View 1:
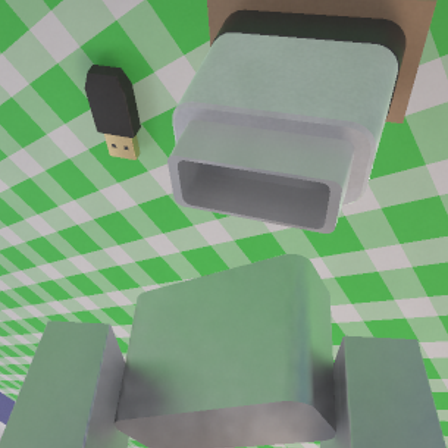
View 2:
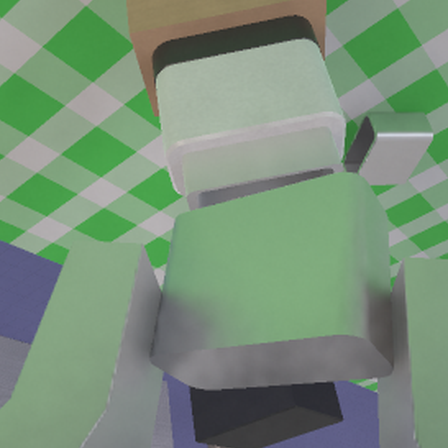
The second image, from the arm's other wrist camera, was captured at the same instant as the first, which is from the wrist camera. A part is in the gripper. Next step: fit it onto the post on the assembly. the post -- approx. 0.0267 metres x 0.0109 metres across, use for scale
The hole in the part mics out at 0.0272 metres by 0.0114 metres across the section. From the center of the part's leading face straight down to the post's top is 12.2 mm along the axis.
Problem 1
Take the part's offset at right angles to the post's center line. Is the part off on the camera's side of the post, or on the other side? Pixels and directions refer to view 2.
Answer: the camera's side
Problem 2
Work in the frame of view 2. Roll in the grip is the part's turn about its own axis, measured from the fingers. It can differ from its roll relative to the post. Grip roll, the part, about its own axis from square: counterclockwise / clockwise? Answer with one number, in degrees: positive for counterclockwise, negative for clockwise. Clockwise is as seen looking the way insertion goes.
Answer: 26
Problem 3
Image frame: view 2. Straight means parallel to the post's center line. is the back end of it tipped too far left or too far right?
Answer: left
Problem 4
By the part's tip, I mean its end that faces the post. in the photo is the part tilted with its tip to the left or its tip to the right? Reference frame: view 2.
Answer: right
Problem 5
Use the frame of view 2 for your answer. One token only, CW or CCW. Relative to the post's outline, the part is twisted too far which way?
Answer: CCW
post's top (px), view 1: [250, 194]
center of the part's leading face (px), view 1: [229, 297]
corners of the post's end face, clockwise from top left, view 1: [166, 154], [343, 182], [333, 235], [175, 204]
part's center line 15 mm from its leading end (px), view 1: [222, 382]
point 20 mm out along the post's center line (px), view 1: [207, 297]
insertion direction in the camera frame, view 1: [0.37, -0.81, 0.46]
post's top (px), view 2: [265, 197]
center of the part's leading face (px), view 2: [276, 219]
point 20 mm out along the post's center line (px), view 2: [290, 299]
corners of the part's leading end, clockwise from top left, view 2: [166, 215], [358, 165], [393, 223], [215, 259]
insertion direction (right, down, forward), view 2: [-0.14, -0.82, 0.55]
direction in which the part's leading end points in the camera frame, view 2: [0.12, -0.85, 0.52]
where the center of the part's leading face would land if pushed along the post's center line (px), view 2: [261, 156]
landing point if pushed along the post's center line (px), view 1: [251, 241]
